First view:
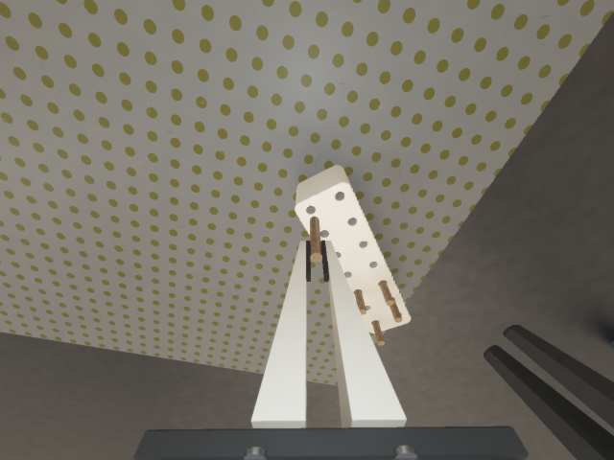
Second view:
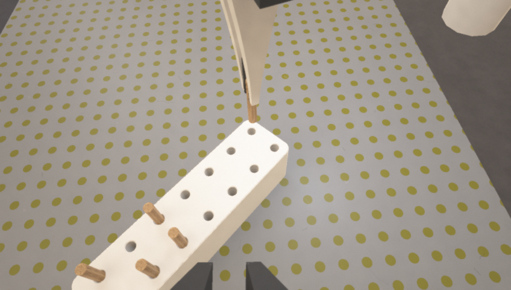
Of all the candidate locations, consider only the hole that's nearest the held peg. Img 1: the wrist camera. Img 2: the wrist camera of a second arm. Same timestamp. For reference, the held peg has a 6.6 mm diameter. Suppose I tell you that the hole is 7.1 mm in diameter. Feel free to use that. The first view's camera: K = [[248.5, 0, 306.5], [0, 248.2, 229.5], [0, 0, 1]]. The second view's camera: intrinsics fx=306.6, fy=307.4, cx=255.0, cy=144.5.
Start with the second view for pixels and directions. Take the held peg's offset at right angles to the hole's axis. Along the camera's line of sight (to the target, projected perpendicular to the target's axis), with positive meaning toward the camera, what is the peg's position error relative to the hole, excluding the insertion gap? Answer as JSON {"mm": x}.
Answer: {"mm": 2}
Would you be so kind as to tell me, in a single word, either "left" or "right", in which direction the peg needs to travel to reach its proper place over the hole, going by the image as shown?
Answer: left
